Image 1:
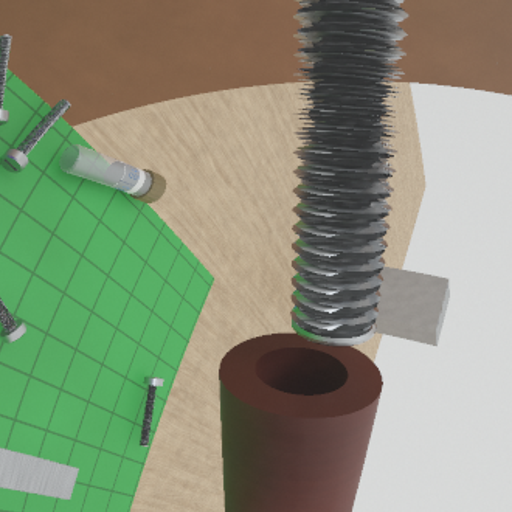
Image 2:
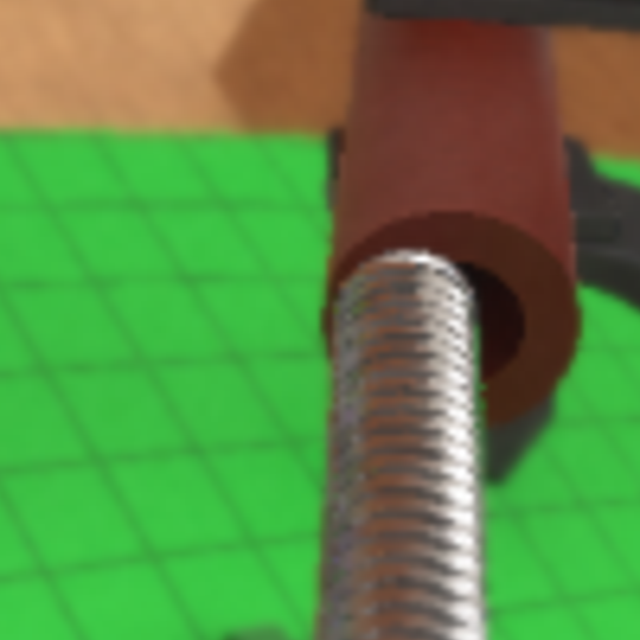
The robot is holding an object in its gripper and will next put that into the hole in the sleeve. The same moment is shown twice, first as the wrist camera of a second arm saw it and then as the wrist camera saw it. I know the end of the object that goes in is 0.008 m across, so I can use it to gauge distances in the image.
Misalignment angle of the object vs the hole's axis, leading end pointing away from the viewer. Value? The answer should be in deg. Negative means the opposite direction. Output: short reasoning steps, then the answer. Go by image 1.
If it were straight, the object would be seen about 64° from end-on
It's seen about 63° from end-on
Its back end leans 64 - 63 = 1° toward the viewer, so its leading end points away from the viewer
Final answer: 1

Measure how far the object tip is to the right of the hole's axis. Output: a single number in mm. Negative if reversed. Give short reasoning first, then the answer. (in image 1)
Leading end at x=333, y=327, hole at x=301, y=369
Gap along the axis ≈ 3.2 mm
Pushed straight in, it lands at x=329, y=357
Its miss has a component of 26.1 px to the right
Scale that way ≈ 10.75 px/mm
Offset = 26.1 / 10.75 = 2.4 mm
Final answer: 2.4

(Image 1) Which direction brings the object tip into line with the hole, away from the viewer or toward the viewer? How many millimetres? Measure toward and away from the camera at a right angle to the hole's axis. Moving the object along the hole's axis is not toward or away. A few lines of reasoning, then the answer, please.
Image 1: leading end at x=333, y=327, hole at x=301, y=369
Image 2: leading end at x=406, y=307, hole at x=451, y=325
Let g be the gap along the axis, d the offset away from image 1's camera, and s the offset to the right in image 1
s ≈ 2.4 mm
In image 1 it looks 4.2 mm out along the axis: 0.86 g + 0.52 d - 0.02 s = 4.2
In image 2 it looks -2.5 mm across the axis (right is positive): -0.98 d + 0.18 s = -2.5
Solving: g = 3.1 mm, d = 3.0 mm
Final answer: 3.0 mm toward

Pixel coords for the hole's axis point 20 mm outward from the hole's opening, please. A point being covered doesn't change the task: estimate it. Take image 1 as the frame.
x=321, y=148

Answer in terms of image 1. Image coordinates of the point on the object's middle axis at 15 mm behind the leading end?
x=344, y=169

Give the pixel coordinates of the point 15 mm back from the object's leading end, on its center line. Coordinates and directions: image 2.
x=404, y=464

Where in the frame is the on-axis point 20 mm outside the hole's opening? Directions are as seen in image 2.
x=448, y=523

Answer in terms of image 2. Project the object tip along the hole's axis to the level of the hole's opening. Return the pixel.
x=407, y=280

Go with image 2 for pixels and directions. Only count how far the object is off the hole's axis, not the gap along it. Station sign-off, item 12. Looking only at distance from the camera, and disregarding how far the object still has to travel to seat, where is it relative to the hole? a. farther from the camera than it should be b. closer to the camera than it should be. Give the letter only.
b

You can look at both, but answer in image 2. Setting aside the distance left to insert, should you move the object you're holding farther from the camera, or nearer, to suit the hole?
Farther
